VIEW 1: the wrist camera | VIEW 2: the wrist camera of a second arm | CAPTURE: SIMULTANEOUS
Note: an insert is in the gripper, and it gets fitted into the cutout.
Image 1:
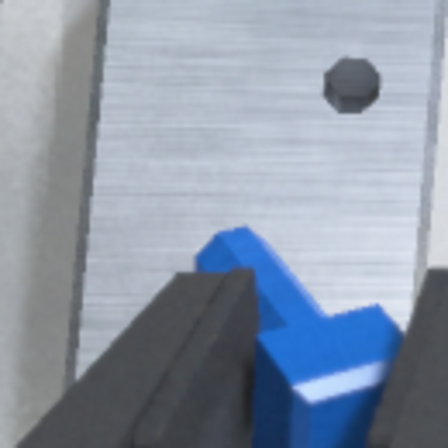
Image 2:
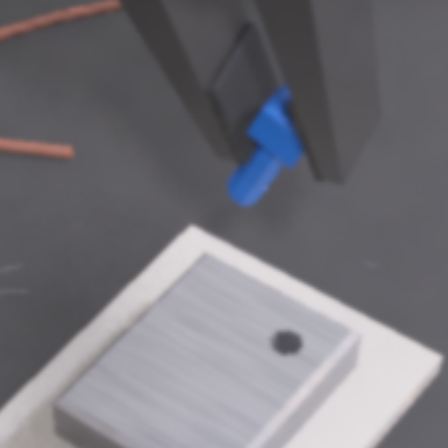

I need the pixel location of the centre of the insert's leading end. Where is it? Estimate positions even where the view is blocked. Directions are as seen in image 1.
(229, 260)

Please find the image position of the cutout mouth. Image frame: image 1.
(351, 85)

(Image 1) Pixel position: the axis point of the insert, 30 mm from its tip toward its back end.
(348, 420)

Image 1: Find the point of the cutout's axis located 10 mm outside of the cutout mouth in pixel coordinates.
(347, 101)

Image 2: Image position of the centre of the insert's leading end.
(243, 189)

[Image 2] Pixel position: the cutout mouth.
(286, 342)

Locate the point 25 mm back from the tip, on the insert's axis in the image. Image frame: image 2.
(288, 126)

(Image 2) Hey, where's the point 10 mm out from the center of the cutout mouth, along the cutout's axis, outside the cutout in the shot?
(289, 310)

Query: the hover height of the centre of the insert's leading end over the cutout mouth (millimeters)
45 mm

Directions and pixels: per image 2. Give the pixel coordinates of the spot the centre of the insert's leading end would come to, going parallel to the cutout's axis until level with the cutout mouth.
(233, 347)

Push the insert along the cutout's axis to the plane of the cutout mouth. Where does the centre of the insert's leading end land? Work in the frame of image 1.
(277, 146)

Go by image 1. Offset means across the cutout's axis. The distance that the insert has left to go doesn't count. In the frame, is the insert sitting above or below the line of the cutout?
Below

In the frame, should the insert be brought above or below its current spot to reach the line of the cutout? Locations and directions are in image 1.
Above

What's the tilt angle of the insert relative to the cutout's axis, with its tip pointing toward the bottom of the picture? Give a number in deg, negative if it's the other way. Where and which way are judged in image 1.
-9

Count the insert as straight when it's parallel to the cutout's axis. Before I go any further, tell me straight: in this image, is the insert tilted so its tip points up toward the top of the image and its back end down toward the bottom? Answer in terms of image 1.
Yes

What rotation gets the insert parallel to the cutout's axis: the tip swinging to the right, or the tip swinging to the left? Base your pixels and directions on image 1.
Right

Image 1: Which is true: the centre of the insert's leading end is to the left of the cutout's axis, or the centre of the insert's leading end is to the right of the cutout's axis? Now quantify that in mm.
Left, 9 mm

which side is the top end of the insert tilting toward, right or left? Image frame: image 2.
right

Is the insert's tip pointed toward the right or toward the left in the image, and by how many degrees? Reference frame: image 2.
Toward the left, 17°

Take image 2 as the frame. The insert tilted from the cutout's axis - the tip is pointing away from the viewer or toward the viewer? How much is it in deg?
Away, 19°

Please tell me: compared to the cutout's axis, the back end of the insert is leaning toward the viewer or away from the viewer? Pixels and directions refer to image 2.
Toward
